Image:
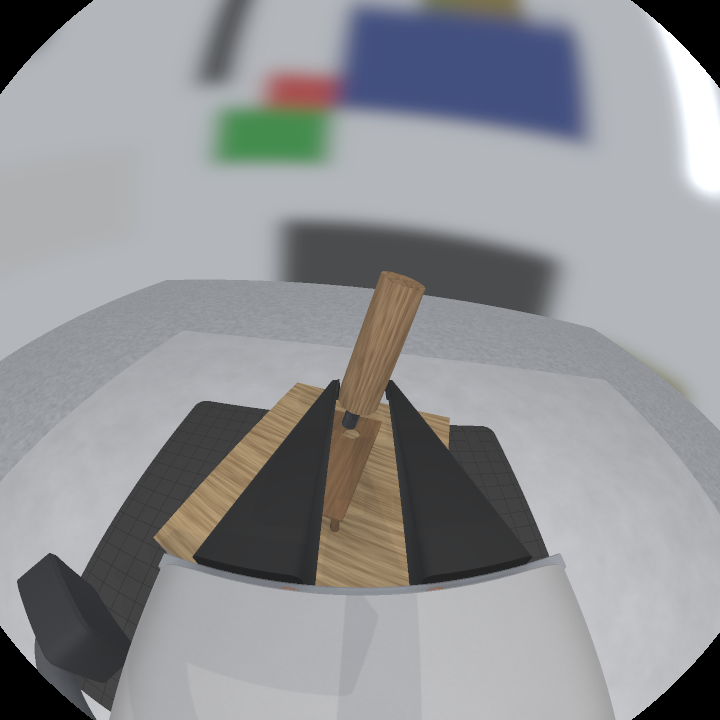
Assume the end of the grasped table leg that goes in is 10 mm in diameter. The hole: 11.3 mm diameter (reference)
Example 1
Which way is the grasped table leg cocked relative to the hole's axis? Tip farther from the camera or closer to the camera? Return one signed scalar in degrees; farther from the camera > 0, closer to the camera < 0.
5
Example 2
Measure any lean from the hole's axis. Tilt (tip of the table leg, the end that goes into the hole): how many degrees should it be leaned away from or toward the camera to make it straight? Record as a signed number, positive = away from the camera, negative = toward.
-5°
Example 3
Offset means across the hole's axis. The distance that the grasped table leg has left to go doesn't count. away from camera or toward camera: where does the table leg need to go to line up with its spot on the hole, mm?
toward camera, 4.0 mm
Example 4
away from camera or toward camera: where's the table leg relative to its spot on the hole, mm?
away from camera, 4.0 mm
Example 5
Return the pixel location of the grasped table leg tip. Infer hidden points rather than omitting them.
(348, 424)
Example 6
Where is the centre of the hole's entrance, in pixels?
(351, 432)
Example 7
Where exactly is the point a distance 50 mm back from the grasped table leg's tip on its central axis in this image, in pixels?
(371, 364)
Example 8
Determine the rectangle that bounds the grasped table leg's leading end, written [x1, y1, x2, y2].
[341, 419, 355, 429]
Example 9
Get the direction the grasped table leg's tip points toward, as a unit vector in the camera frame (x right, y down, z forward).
[-0.29, 0.81, 0.51]
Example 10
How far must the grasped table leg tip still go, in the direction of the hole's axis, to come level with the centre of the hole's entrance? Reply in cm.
0.37 cm
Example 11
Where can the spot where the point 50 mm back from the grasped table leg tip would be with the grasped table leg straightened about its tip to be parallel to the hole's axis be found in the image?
(353, 357)
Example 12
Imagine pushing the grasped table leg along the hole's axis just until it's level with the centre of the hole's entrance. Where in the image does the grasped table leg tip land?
(348, 428)
